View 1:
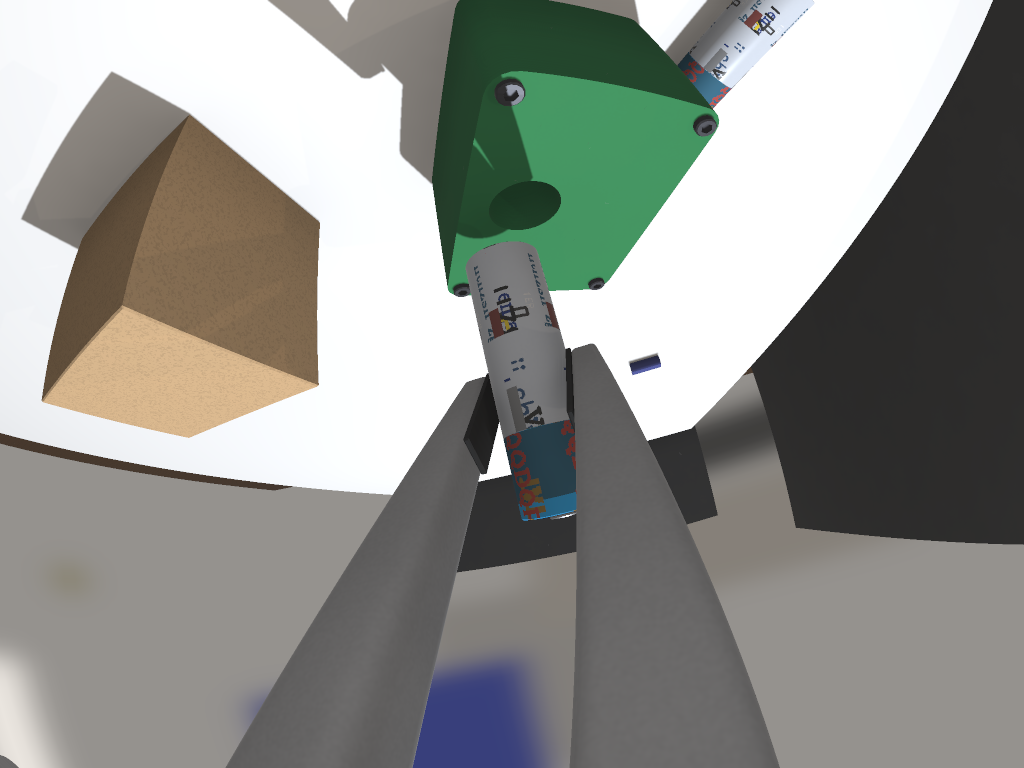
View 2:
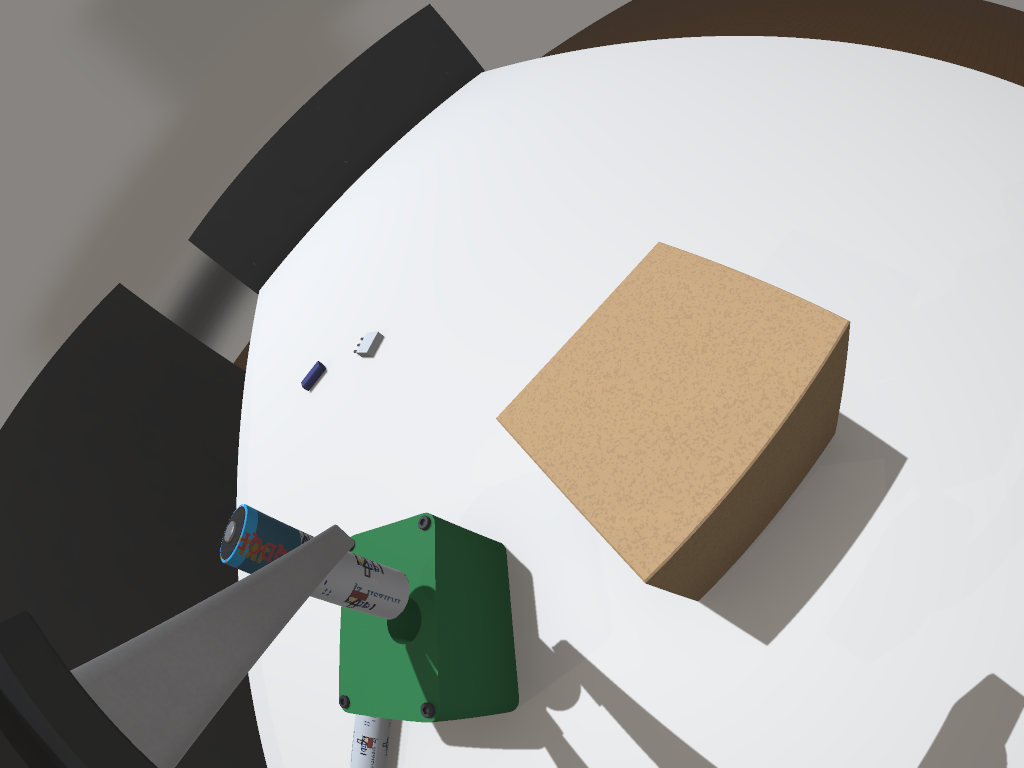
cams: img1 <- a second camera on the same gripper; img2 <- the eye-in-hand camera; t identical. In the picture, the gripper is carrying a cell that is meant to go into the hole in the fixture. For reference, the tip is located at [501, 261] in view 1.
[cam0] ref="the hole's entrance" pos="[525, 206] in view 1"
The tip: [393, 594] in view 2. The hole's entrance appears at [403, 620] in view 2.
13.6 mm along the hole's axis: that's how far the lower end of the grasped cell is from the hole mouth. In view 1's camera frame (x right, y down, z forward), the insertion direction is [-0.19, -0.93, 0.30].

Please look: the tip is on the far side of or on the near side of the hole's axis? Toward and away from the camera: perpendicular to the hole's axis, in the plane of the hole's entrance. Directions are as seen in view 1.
far side
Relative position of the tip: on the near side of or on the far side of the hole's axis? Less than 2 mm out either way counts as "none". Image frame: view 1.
far side
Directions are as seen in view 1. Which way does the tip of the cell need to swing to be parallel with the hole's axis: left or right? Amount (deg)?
right, 1°
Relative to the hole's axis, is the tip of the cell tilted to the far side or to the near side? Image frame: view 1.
near side
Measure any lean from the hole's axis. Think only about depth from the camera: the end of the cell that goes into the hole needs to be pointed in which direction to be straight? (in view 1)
Away from the camera
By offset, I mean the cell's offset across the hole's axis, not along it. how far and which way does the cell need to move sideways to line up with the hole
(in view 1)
10.6 mm right
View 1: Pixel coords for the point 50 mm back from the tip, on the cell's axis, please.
[544, 433]
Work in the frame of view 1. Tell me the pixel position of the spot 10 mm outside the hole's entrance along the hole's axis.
[533, 232]
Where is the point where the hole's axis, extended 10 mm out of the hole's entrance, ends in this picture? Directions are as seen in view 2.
[386, 617]
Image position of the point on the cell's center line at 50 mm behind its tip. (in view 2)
[283, 555]
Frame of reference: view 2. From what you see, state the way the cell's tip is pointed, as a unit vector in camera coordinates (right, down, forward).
[0.59, 0.53, 0.61]
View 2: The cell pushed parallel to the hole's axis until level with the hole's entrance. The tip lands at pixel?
[416, 600]
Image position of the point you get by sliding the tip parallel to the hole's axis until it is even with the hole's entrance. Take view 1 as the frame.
[493, 225]
